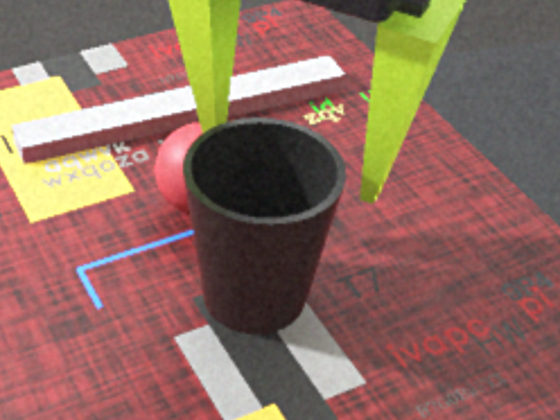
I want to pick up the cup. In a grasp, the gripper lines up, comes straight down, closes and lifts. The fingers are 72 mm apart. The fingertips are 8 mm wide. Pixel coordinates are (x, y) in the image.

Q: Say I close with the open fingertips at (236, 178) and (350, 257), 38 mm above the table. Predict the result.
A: It's held firmly, and lifts cleanly.
